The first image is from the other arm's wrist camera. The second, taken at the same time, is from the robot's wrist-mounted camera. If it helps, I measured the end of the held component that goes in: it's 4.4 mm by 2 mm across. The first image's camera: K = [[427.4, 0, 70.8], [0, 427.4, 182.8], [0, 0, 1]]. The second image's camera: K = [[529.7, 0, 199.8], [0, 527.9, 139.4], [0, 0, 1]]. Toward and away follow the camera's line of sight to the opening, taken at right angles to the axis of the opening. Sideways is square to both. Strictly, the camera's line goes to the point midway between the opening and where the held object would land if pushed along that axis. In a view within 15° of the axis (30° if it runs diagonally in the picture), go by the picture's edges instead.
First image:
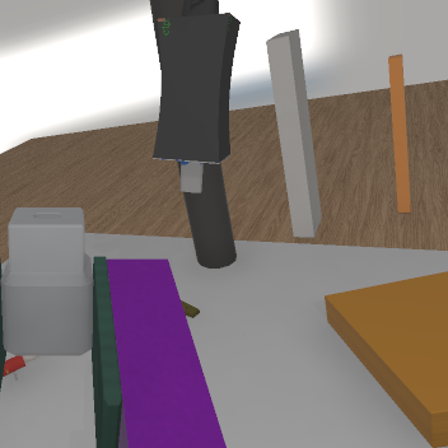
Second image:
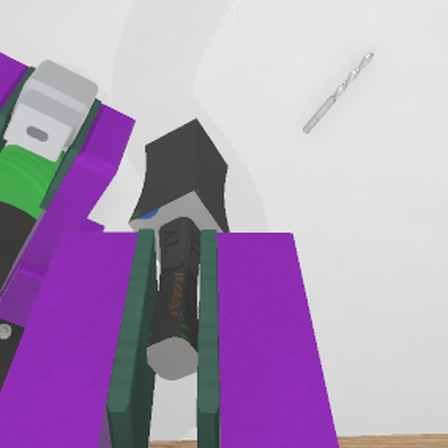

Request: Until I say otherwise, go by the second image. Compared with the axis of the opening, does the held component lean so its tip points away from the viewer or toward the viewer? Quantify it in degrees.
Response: Away, 1°

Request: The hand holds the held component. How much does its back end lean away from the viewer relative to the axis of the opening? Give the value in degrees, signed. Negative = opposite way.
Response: -1

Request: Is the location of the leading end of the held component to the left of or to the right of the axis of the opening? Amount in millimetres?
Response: Right, 30.8 mm

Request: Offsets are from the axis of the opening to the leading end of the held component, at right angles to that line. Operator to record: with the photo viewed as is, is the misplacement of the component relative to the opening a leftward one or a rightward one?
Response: Rightward

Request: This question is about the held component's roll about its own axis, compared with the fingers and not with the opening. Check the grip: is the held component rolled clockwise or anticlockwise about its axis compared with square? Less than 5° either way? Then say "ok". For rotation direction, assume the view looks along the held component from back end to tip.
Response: Anticlockwise

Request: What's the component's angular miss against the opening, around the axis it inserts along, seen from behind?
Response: 29 degrees clockwise

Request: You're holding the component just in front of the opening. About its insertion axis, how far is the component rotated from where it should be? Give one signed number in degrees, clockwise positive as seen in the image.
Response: +29°
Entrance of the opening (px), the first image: (47, 215)
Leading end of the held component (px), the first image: (190, 191)
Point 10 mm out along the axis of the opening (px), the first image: (46, 158)
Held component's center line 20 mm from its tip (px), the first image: (196, 92)
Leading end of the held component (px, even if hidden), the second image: (188, 139)
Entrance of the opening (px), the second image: (37, 134)
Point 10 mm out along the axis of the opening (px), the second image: (22, 157)
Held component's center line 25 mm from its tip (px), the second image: (183, 205)
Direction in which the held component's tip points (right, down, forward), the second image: [0.01, -0.46, 0.89]
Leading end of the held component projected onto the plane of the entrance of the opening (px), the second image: (188, 139)
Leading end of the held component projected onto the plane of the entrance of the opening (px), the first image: (190, 192)

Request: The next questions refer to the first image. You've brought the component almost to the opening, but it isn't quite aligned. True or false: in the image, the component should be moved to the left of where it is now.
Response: True
